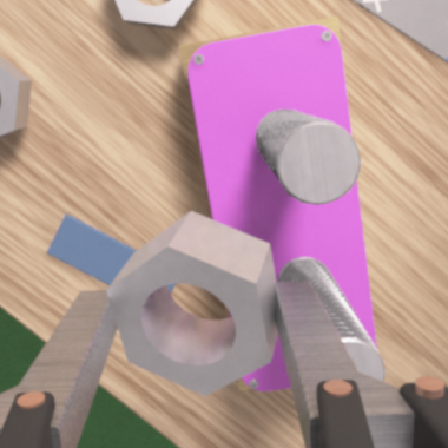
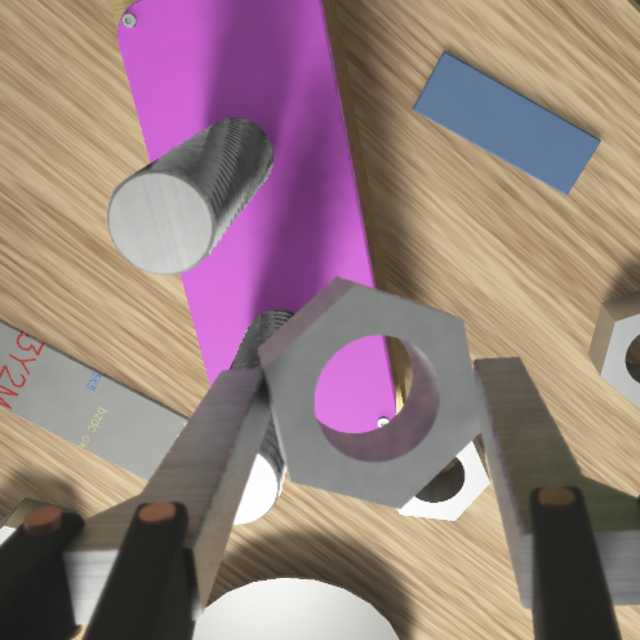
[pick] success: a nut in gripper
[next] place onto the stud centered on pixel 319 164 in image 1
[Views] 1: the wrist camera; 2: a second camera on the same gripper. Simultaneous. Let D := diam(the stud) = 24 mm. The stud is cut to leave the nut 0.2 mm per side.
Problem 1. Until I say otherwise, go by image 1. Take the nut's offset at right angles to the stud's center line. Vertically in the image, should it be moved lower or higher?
Higher

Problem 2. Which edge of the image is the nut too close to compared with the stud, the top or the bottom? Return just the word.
bottom

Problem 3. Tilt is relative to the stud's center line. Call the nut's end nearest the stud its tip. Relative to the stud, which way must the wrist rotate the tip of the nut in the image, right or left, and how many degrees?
Left, 14 degrees

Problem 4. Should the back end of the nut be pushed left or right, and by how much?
Right, 14°

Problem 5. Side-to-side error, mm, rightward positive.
-31 mm

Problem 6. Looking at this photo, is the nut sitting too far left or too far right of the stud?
It's sitting too far left.

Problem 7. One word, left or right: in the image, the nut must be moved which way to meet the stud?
right

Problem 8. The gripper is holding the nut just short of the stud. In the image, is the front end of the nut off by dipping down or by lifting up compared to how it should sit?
up

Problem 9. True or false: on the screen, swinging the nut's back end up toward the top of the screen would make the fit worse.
False

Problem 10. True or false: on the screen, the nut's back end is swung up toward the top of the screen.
False
